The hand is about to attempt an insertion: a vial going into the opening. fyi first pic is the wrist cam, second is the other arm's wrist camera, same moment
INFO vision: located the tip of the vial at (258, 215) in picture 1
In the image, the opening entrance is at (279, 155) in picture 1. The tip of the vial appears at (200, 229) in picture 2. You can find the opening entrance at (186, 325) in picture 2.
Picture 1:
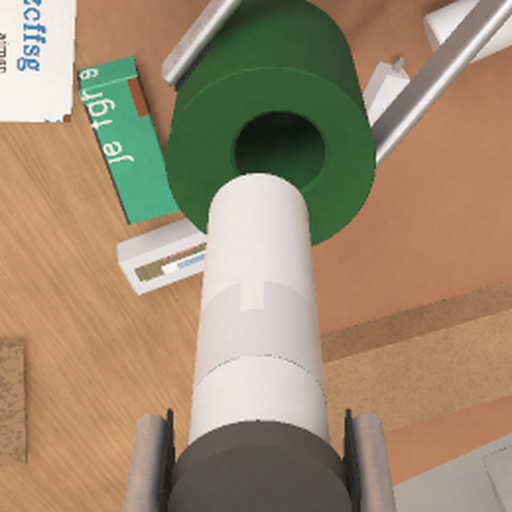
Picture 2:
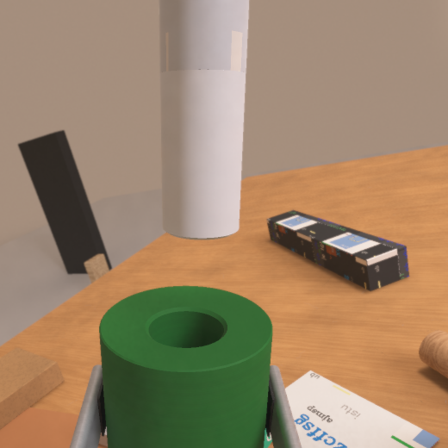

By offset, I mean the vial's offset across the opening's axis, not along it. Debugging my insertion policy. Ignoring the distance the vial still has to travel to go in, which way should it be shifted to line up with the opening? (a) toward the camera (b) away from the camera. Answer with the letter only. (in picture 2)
a
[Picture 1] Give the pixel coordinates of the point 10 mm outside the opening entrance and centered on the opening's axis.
(280, 171)
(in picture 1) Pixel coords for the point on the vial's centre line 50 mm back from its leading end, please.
(258, 335)
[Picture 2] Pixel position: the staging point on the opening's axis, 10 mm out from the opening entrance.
(186, 299)
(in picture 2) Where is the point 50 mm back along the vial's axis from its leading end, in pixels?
(202, 68)
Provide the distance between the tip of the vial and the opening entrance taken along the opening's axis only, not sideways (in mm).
33.9 mm
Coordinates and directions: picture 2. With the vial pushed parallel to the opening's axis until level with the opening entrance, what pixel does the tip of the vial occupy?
(199, 319)
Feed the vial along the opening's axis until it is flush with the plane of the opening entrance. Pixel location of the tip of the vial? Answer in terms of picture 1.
(258, 156)
